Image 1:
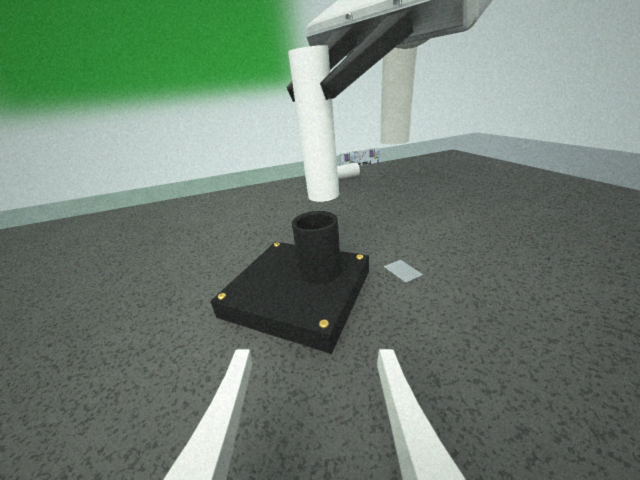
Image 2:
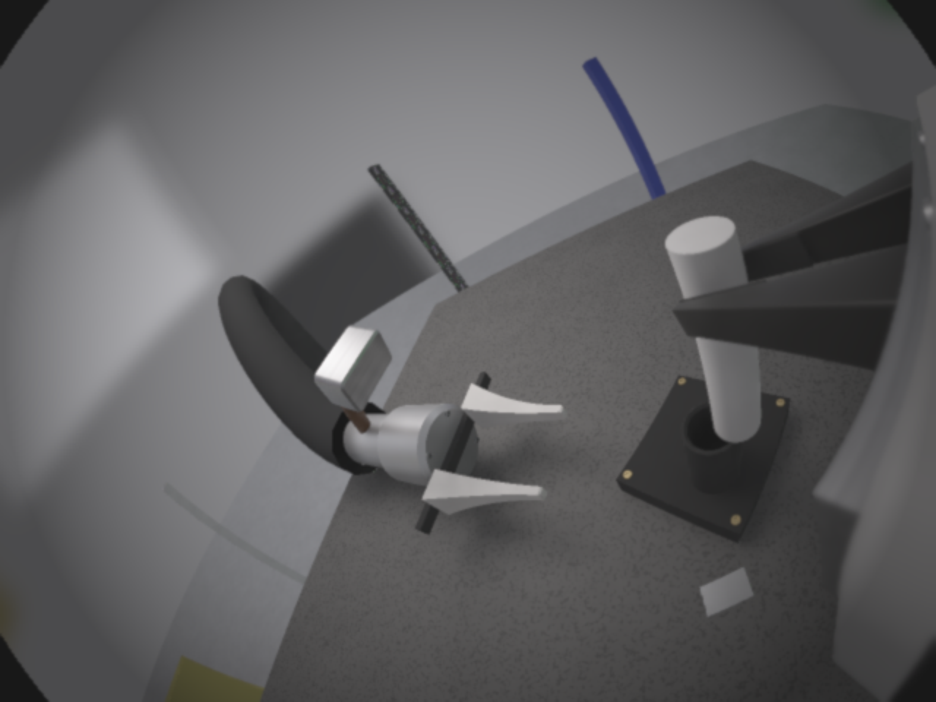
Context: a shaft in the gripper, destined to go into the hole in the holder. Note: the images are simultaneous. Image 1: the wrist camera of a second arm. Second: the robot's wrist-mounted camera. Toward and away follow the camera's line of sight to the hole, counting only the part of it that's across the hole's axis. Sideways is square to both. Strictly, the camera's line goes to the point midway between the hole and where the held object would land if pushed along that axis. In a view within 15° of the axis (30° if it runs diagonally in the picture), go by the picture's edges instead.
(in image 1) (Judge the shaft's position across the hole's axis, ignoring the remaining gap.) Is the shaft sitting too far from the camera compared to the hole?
Yes

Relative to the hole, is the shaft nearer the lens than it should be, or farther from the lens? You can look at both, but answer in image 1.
Farther

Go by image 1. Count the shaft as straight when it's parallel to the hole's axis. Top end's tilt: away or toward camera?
toward

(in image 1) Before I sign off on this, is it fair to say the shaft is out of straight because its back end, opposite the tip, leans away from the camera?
No

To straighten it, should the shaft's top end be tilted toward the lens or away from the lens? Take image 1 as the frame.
Away from the lens, 2.1 degrees.

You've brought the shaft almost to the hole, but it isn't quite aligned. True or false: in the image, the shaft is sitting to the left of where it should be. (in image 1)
False
